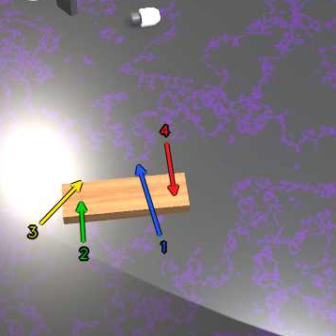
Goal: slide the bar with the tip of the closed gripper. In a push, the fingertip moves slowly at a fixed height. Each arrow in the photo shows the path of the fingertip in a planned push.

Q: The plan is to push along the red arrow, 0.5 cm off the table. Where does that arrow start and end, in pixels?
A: From (166, 144) to (174, 193)

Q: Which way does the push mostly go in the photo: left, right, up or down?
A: down

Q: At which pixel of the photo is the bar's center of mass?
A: (125, 198)

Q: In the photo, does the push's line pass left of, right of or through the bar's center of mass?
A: Right of it

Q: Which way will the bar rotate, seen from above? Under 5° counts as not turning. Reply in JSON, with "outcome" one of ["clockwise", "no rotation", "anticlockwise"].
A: {"outcome": "clockwise"}
